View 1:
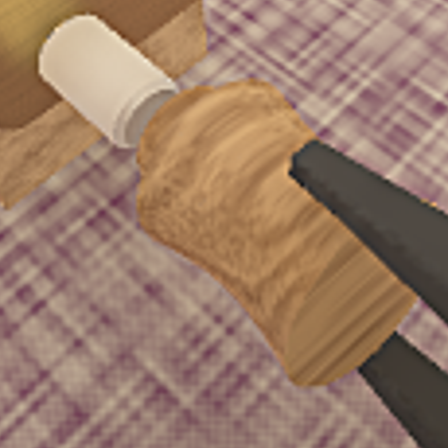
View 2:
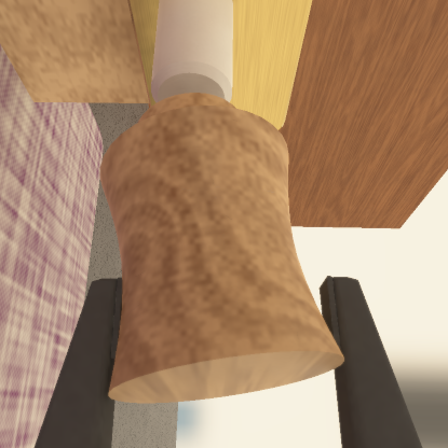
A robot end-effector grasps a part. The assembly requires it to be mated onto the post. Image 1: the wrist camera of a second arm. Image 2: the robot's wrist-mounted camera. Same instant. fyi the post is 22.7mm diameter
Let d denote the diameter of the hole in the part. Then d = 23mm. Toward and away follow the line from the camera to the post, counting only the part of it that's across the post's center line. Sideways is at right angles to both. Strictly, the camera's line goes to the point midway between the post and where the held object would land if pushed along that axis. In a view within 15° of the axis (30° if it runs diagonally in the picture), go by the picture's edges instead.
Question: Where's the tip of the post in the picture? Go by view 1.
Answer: [151, 118]
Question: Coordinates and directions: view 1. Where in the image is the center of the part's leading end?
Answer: [183, 134]
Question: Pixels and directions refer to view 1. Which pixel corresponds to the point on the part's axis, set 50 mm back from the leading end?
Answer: [314, 247]
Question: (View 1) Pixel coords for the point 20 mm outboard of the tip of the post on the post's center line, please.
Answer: [202, 162]
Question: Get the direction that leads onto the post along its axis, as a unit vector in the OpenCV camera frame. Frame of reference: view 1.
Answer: [-0.71, -0.51, 0.48]
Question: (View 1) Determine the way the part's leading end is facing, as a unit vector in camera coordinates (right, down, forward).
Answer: [-0.65, -0.42, 0.63]
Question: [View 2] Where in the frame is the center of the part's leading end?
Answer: [189, 134]
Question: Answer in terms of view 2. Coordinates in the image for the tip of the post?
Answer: [191, 98]
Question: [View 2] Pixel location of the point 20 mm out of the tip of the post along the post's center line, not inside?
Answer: [188, 159]
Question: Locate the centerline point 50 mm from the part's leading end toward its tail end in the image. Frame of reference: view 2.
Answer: [215, 304]
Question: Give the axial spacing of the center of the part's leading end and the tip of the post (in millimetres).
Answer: 10 mm
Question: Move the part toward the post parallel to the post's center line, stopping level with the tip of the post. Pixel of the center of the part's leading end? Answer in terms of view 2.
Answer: [191, 104]
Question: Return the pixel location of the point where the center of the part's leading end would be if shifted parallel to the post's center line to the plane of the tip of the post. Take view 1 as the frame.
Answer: [158, 113]
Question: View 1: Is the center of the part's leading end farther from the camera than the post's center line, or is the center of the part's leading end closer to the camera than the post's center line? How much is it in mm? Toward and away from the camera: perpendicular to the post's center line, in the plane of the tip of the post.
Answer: Farther, 1 mm
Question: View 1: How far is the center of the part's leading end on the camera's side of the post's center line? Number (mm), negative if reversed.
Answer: -1
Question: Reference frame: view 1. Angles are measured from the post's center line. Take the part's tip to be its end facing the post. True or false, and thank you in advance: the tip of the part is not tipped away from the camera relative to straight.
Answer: False
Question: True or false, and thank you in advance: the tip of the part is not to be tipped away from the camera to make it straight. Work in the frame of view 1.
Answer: True
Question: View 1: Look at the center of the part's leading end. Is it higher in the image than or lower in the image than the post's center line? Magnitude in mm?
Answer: Higher, 2 mm
